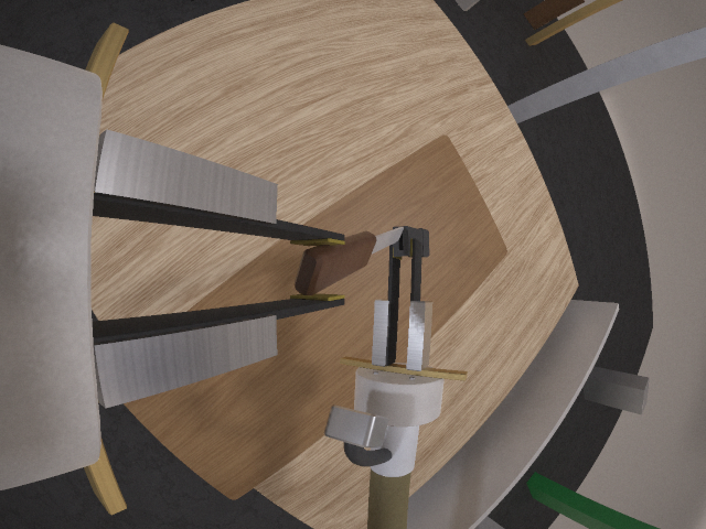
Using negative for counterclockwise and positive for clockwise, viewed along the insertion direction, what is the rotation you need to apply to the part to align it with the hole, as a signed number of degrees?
-29.2°
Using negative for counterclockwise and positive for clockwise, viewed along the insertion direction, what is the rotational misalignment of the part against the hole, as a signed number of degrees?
+29.2°
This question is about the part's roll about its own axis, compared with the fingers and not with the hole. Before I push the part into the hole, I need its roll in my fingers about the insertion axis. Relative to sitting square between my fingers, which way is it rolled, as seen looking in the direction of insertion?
Clockwise
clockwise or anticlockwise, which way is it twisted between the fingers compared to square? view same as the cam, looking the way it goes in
clockwise
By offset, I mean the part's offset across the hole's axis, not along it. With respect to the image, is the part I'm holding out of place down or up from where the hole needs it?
up
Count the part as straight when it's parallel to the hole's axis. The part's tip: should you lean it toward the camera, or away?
toward
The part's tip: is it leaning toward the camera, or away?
away
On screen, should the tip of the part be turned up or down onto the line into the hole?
down
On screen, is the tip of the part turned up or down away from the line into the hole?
up
